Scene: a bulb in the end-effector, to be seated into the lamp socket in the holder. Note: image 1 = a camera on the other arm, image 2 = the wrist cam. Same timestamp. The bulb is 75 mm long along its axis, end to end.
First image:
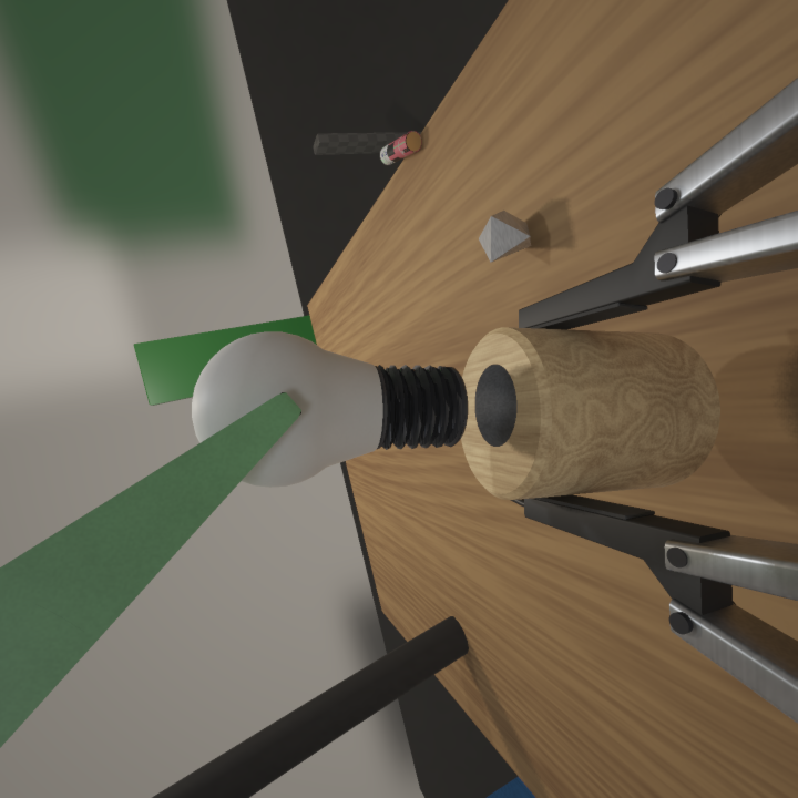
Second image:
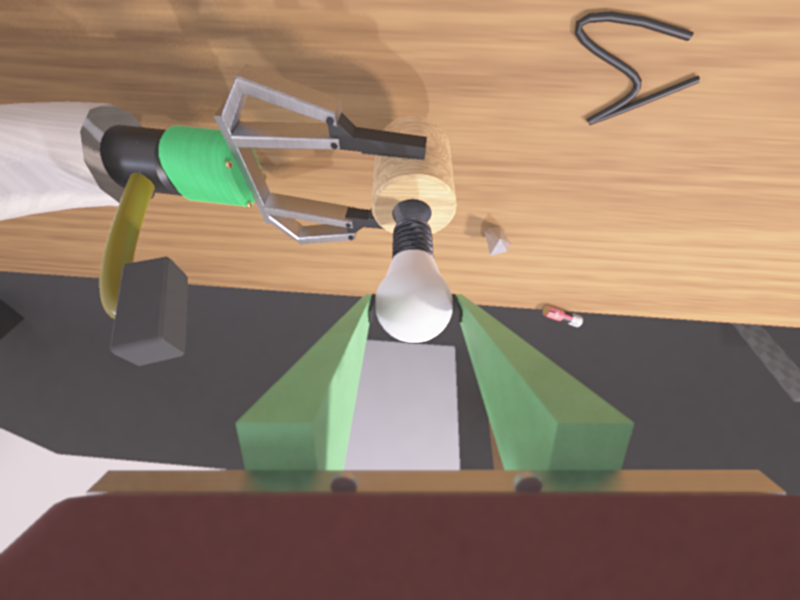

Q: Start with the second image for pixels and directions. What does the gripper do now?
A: It's lined up and straight, so slide it straight in.
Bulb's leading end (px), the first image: x=451, y=406
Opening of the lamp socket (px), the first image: x=493, y=405
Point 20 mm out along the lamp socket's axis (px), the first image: x=436, y=406
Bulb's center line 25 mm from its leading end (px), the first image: x=374, y=407
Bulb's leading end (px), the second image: x=412, y=231
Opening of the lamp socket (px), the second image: x=411, y=214
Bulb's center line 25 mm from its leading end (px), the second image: x=412, y=262
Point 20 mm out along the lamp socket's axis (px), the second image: x=412, y=237
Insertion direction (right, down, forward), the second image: [0.00, -0.86, 0.51]
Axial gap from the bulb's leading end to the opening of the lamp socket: 15 mm
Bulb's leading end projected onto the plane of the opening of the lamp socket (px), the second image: x=411, y=214
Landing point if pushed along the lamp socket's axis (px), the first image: x=493, y=405
